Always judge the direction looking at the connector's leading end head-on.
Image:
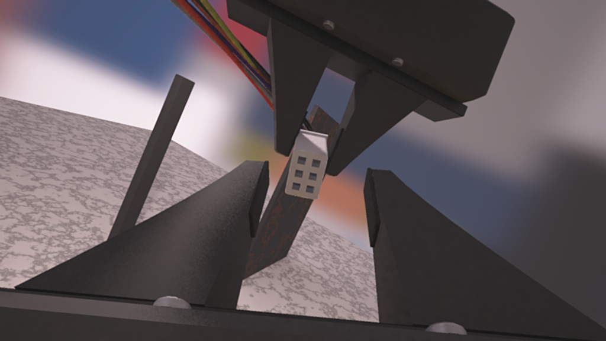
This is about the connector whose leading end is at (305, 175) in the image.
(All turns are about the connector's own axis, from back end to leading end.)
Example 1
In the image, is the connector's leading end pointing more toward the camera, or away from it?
Toward
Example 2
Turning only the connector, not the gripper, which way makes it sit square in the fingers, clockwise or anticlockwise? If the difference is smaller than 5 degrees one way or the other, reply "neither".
Clockwise
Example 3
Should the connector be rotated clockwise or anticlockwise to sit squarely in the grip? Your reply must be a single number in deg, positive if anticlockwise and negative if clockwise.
-14
